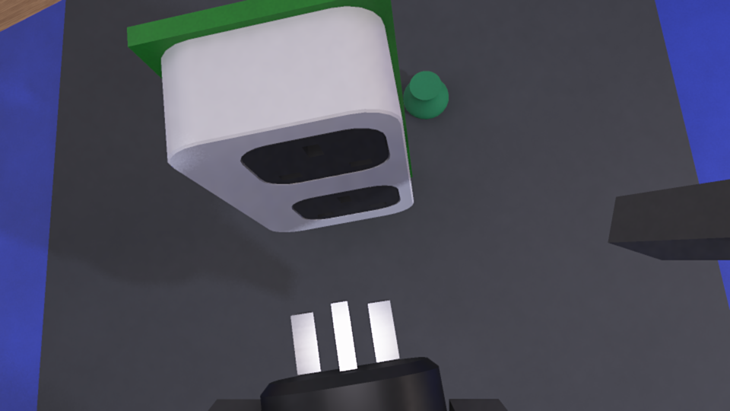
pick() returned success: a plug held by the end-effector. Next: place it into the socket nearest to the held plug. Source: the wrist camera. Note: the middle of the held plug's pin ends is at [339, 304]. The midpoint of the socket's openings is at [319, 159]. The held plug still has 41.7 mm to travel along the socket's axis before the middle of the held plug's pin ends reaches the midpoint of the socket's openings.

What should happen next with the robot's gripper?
Twist the plug 9° counterclockwise, as seen from its back end. Then guide it straight in.

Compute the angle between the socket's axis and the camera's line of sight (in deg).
70

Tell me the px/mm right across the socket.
3.5

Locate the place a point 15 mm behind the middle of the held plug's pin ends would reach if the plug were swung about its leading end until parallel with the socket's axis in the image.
[347, 361]

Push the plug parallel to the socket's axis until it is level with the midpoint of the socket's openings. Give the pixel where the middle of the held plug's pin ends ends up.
[318, 159]

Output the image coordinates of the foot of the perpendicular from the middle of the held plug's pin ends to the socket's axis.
[339, 304]
